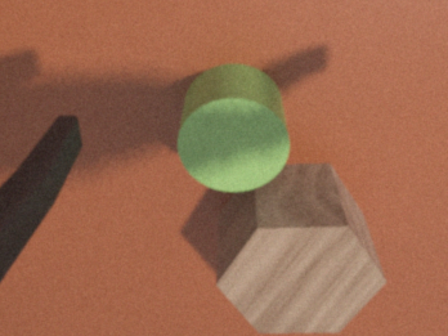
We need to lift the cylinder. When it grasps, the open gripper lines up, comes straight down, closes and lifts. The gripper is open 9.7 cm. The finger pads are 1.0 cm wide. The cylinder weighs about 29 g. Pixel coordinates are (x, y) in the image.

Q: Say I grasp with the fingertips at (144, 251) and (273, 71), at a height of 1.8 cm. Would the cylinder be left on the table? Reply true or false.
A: false
